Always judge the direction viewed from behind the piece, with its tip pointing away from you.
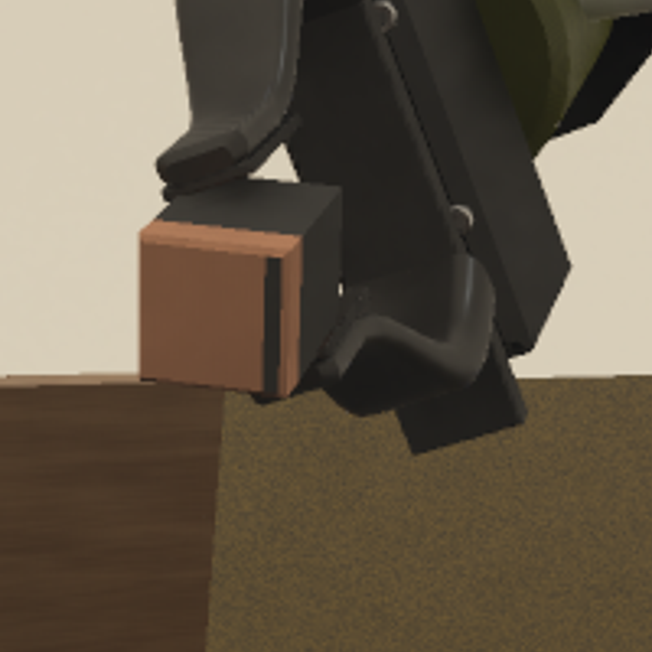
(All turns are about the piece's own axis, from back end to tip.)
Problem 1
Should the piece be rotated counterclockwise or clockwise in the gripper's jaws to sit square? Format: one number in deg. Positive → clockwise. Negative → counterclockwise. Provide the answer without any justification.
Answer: 24
